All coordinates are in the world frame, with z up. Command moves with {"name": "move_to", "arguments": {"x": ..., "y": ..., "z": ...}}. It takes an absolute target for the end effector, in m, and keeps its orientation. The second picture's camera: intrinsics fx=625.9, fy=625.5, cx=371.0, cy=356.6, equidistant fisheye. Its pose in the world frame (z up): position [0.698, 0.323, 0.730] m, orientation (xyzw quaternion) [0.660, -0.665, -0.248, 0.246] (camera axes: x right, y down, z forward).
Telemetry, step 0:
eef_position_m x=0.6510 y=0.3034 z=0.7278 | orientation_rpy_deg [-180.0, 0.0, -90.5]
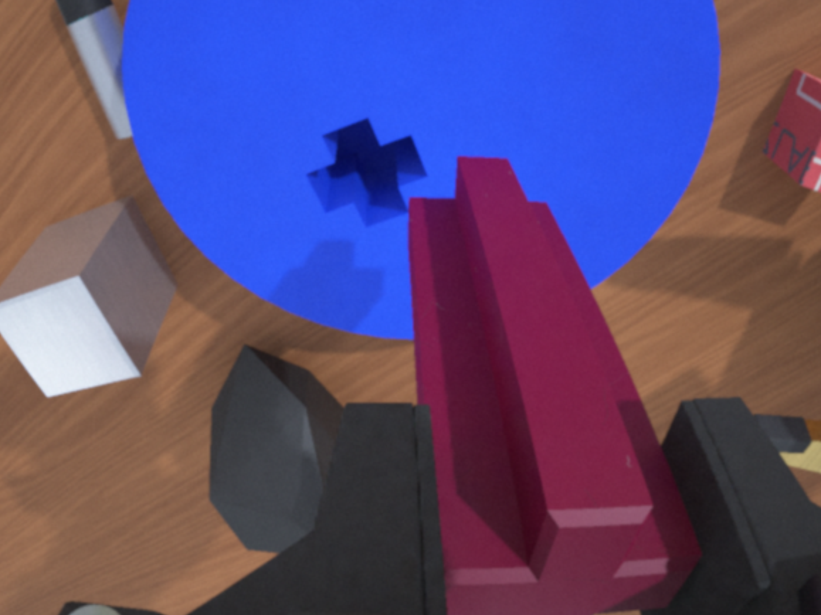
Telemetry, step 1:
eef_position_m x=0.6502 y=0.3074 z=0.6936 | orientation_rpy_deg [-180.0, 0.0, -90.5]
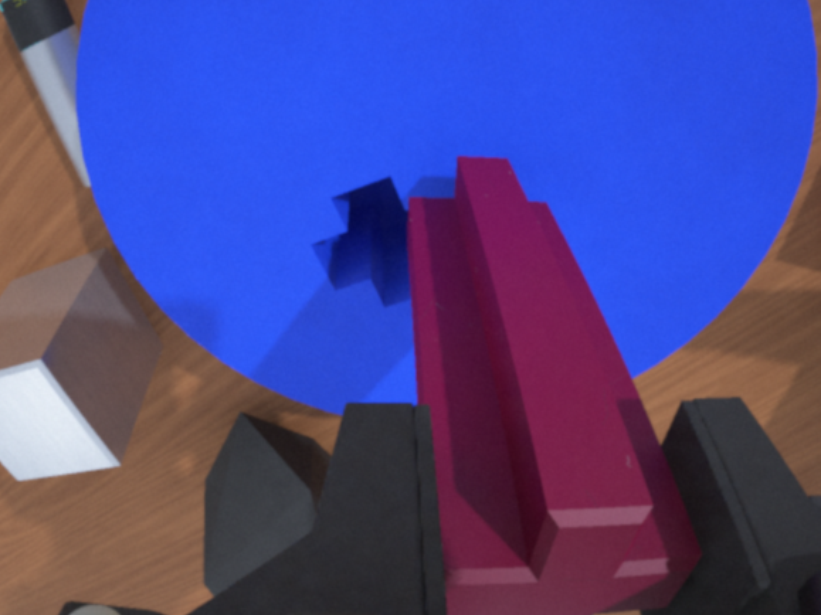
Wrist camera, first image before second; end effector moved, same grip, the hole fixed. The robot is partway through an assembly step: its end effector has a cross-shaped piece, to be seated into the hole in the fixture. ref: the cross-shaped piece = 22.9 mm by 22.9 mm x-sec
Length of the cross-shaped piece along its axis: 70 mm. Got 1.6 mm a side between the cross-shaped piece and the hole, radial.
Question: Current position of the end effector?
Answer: x=0.6502 y=0.3074 z=0.6936
